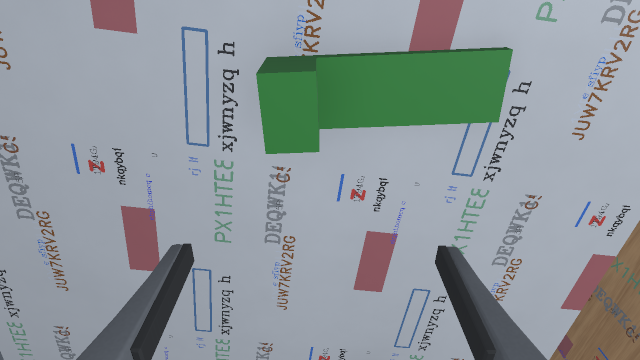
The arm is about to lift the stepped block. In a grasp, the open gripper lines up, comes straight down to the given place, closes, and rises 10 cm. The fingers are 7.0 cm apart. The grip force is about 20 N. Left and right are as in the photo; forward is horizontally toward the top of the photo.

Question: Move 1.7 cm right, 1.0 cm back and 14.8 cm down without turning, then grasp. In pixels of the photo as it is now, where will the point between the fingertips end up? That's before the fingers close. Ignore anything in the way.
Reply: (342, 117)

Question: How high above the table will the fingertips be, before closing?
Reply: 1.4 cm

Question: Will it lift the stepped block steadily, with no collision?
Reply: No.

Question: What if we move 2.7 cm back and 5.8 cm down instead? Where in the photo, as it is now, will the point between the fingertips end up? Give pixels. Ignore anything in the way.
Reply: (316, 217)

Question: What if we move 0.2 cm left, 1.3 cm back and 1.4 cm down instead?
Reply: (308, 257)
